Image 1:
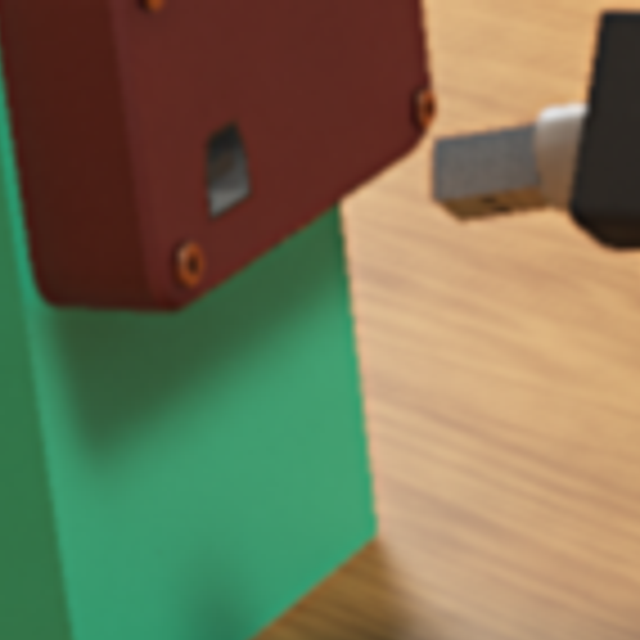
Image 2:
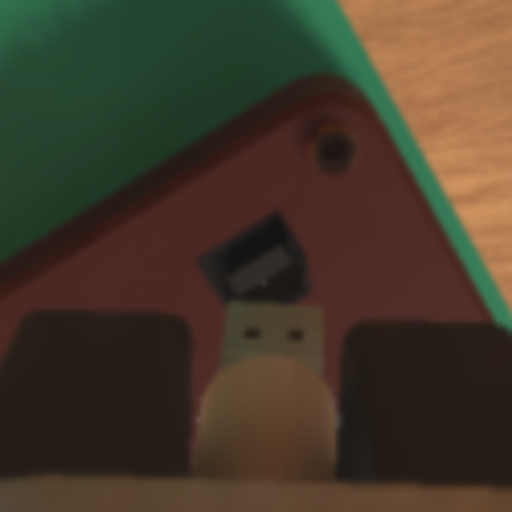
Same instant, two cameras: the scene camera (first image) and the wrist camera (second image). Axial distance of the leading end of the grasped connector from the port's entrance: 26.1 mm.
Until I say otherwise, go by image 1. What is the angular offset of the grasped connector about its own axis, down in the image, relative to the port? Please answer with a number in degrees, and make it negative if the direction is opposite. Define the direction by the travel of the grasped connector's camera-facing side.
-33
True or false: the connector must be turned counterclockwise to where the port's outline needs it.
True
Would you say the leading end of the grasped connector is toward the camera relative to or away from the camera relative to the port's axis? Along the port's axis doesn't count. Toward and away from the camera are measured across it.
toward
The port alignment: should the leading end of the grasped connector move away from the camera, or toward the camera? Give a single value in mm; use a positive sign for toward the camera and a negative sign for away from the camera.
-0.7
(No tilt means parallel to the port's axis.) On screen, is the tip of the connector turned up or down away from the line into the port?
down
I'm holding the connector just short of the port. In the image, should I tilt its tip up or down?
Up
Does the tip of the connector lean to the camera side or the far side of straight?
It leans to the camera side, by 7°.
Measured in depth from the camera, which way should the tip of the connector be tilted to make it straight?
Away from the camera
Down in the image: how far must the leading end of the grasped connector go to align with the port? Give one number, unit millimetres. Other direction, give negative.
-0.4
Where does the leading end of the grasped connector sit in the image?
[442, 179]
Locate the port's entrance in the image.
[226, 167]
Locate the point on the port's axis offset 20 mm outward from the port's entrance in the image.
[392, 173]
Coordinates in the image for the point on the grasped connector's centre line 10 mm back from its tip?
[532, 165]
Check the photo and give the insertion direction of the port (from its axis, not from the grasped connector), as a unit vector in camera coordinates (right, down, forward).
[-0.91, -0.11, 0.39]
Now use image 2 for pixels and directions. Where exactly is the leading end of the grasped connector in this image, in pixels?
[274, 342]
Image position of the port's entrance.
[259, 272]
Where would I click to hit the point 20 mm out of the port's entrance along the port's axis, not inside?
[266, 328]
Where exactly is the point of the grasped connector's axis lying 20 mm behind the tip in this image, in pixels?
[264, 467]
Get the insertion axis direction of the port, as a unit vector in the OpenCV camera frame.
[-0.02, -0.37, 0.93]
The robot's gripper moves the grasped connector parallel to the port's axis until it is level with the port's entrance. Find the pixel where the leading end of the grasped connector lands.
[265, 267]
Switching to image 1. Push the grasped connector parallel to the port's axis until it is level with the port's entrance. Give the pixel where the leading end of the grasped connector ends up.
[223, 171]
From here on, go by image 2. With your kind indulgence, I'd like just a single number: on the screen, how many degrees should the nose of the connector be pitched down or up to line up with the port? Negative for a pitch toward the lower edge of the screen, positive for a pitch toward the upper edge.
-11°
